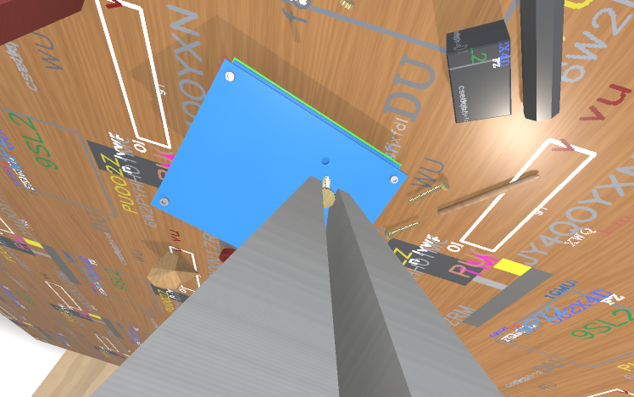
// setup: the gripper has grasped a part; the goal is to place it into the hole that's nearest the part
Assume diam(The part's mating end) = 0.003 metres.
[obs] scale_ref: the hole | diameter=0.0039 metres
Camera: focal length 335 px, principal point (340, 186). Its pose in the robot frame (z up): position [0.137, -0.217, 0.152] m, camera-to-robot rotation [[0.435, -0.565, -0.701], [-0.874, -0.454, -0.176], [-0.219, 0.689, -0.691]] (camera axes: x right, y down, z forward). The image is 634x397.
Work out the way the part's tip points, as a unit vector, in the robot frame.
[-0.54, -0.03, -0.84]

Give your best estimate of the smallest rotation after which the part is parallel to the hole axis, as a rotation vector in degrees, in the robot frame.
[4, -2, -2]

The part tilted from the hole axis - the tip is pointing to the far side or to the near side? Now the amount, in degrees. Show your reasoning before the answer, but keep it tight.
Tip at (326, 179)
20 mm back along its center line: (325, 192)
If it were straight, that would be at (327, 196)
The difference has a component of 3.8 px to the near side
At about 2.54 px/mm, that's 3.8 / 2.54 = 1.5 mm
Its back end leans asin(1.5 / 20) = 4° that way, so its tip points to the far side
Answer: 4° to the far side

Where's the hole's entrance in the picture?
(325, 160)

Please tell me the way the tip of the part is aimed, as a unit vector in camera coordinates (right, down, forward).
[-0.02, -0.26, 0.96]

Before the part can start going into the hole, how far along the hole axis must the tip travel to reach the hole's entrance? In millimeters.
Unclear when looking along the axis: roughly 23 to 41 mm. A look from the side would help.

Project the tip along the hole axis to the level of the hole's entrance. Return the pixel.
(325, 161)
